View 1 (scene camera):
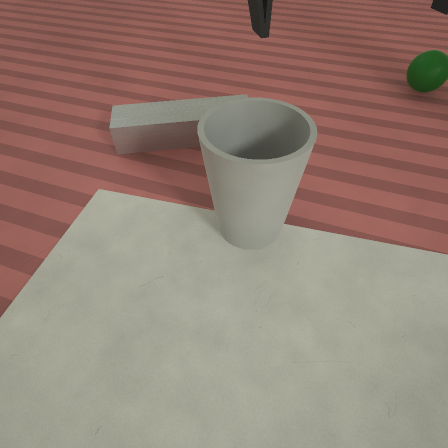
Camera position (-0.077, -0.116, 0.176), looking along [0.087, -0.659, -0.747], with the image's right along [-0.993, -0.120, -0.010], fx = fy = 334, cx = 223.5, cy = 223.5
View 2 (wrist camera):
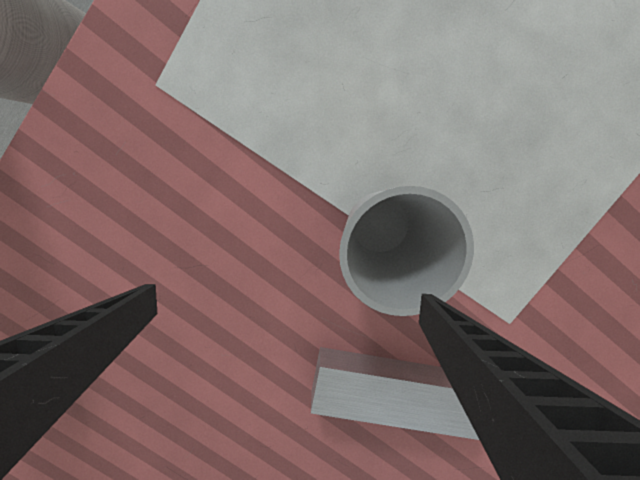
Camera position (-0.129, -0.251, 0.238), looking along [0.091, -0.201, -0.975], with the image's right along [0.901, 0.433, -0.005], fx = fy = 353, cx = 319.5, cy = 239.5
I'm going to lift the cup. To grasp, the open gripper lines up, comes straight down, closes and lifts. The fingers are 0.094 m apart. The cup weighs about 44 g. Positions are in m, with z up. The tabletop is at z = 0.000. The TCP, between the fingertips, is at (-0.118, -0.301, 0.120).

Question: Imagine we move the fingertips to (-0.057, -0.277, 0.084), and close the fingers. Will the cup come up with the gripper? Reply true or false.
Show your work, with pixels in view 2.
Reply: Open fingertips: (336, 280) and (541, 287)
Their height above the table: 0.084 m
Way in: clear.
Between the pads: nothing. They close 0.006 m short of it.
Answer: false

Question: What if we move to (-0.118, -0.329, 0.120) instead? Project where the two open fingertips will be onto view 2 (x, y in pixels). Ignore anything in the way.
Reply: (131, 362) and (383, 371)

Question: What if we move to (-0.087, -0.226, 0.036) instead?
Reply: (323, 149) and (492, 155)

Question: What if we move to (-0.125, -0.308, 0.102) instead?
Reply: (154, 289) and (384, 297)

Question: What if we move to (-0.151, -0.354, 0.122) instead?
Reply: (21, 384) and (274, 393)

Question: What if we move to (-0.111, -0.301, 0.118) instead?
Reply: (177, 305) and (436, 314)

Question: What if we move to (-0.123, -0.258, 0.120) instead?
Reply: (186, 183) and (469, 194)

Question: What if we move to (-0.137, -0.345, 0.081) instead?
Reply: (125, 328) and (320, 335)

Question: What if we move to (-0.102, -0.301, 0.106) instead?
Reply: (210, 301) and (445, 310)
